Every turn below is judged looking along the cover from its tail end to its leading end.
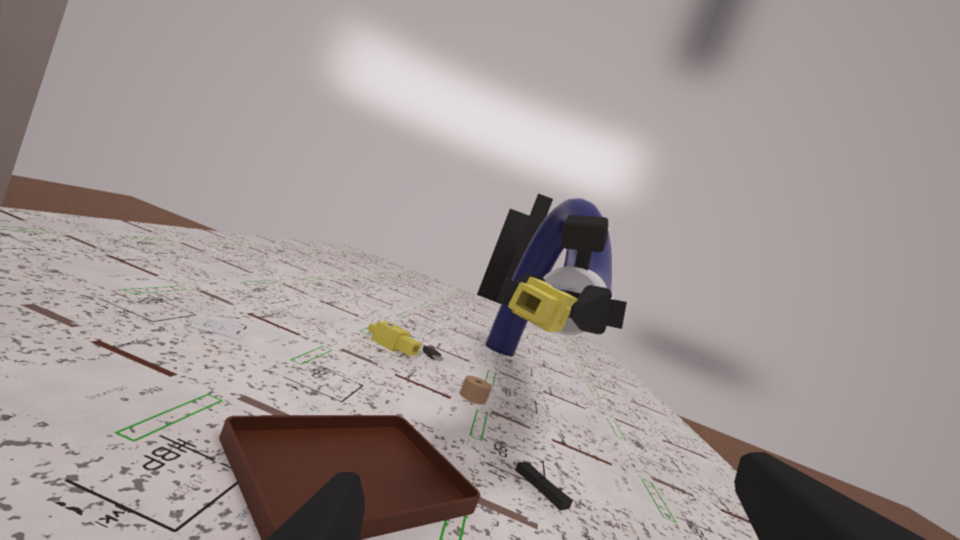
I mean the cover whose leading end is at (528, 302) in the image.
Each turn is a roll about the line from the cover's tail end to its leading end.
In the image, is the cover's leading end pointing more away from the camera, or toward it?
toward

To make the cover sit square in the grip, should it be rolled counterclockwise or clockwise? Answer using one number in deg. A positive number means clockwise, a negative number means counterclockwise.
17
